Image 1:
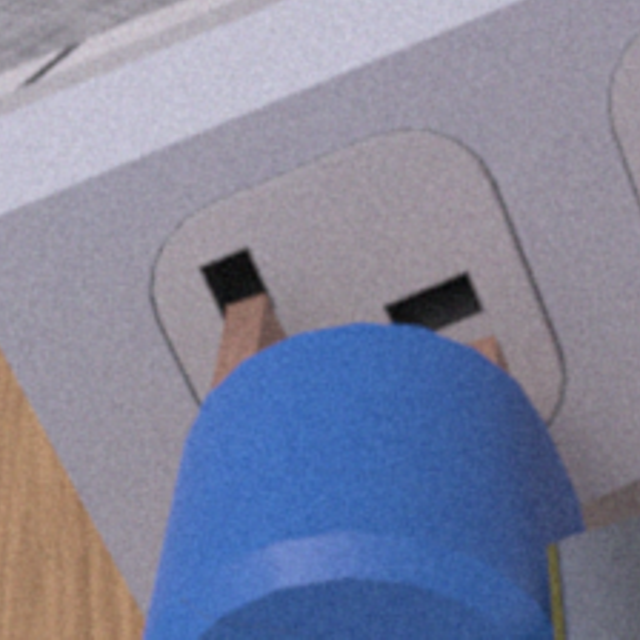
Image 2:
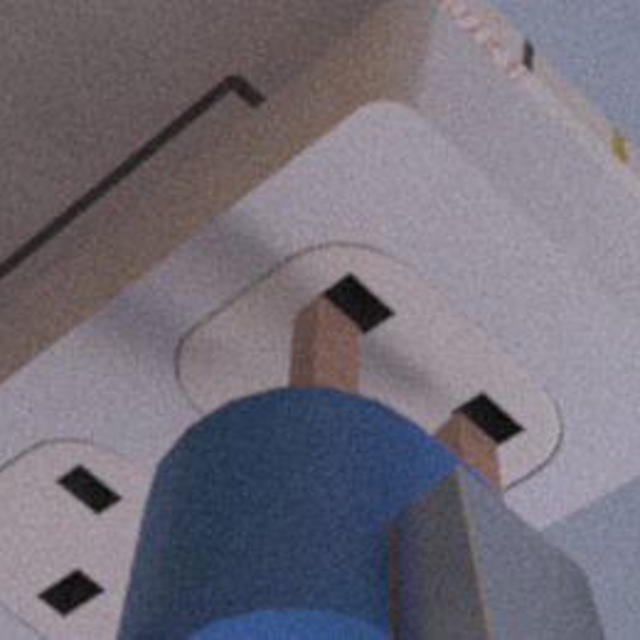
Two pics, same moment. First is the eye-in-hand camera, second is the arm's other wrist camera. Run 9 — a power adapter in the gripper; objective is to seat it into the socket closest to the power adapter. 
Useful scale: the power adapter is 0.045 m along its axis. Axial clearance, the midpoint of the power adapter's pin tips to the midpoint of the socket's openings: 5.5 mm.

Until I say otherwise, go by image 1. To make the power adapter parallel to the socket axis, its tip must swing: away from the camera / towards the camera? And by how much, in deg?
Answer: away, 1°
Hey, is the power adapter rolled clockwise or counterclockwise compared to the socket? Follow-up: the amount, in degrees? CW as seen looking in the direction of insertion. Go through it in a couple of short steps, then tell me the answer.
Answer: Across its tip, its midline runs from [284, 416] to [501, 347]
Matched to the socket, that would run from [283, 414] to [502, 349]
So it's rolled about 1° counterclockwise
=> counterclockwise, 1°
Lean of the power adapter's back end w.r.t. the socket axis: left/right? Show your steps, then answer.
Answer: Tip at [392, 382]
30 mm back along its center line: [383, 613]
If it were straight, that would be at [448, 591]
The difference has a component of 69.3 px left
At about 12.36 px/mm, that's 69.3 / 12.36 = 5.6 mm
Its back end leans asin(5.6 / 30) = 11° that way, so its tip points right
=> left
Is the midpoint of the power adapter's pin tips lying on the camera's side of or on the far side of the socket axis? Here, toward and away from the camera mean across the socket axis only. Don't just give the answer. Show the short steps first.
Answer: Image 1: tip at [392, 382], socket at [365, 337]
Image 2: tip at [338, 427], socket at [366, 401]
Let g be the gap along the axis, d the offset away from image 1's camera, and s the offset to the right in image 1
s ≈ 1.4 mm
In image 1 it looks 4.8 mm out along the axis: 0.54 g + 0.84 d - 0.01 s = 4.8
In image 2 it looks 3.5 mm out along the axis: 0.7 g - 0.5 d + 0.51 s = 3.5
Solving: g = 5.5 mm, d = 2.2 mm
=> far side
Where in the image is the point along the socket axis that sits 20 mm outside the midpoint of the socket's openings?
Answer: [396, 458]
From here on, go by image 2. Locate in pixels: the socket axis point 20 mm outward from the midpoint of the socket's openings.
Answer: [339, 536]
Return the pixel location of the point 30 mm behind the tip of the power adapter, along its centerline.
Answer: [331, 628]
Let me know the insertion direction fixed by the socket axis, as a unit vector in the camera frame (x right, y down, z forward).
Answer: [0.14, -0.45, 0.88]
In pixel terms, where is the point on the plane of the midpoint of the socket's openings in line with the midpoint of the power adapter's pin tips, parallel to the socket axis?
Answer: [345, 393]
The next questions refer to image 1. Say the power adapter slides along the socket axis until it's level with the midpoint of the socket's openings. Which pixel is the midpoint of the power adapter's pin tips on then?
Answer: [383, 351]
